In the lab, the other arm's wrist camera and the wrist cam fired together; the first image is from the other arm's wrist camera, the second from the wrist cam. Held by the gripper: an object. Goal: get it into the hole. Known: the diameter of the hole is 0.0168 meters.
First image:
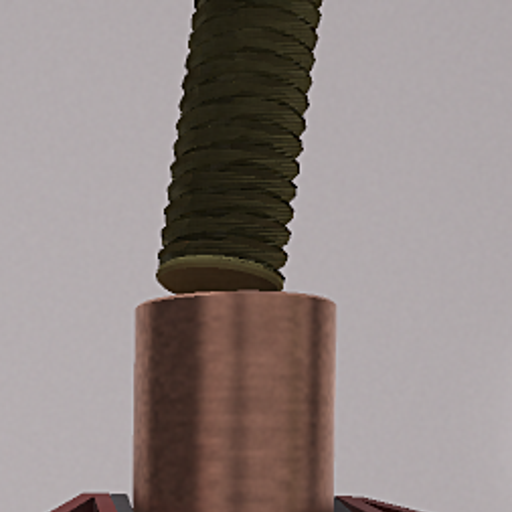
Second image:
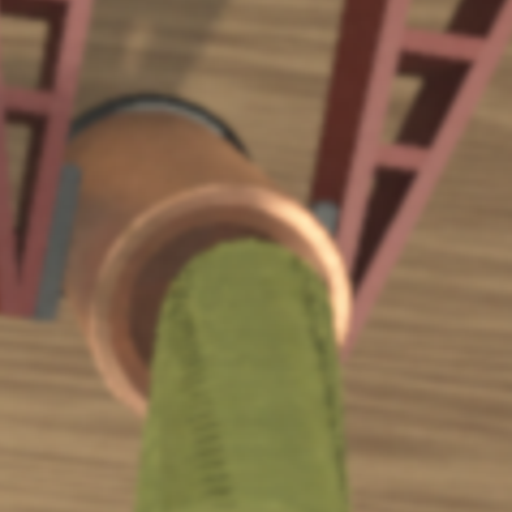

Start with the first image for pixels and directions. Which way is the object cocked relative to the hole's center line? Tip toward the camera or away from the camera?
Toward
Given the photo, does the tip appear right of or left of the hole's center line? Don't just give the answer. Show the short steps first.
Tip at (218, 286), hole at (234, 305)
Gap along the axis ≈ 2.3 mm
Pushed straight in, it lands at (217, 305)
Its miss has a component of 16.2 px left
Scale that way ≈ 8.37 px/mm
Offset = 16.2 / 8.37 = 1.9 mm
Final answer: Left
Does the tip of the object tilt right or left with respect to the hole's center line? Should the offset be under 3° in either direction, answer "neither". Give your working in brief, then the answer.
Tip at (218, 286)
30 mm back along its center line: (250, 55)
If it were straight, that would be at (221, 39)
The difference has a component of 29.0 px right
At about 8.32 px/mm, that's 29.0 / 8.32 = 3.5 mm
Its rear end leans asin(3.5 / 30) = 7° that way, so its tip points left
Final answer: Left
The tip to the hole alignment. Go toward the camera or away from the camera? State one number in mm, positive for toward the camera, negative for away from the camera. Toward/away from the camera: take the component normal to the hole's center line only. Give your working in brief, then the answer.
The first image: tip at (218, 286), hole at (234, 305)
The second image: tip at (246, 320), hole at (220, 315)
Let g be the gap along the axis, d the offset away from the first image's camera, and s the offset to the right in the first image
s ≈ -1.9 mm
In the first image it looks 2.3 mm out along the axis: 0.99 g - 0.14 d = 2.3
In the second image it looks 1.6 mm across the axis (right is positive): -0.84 d - 0.55 s = 1.6
Solving: g = 2.2 mm, d = -0.7 mm
Final answer: -0.7
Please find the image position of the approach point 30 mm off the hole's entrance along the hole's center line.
(237, 59)
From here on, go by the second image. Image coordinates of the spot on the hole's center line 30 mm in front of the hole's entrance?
(276, 388)
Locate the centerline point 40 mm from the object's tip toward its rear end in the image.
(242, 475)
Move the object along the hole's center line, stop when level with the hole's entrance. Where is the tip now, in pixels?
(242, 316)
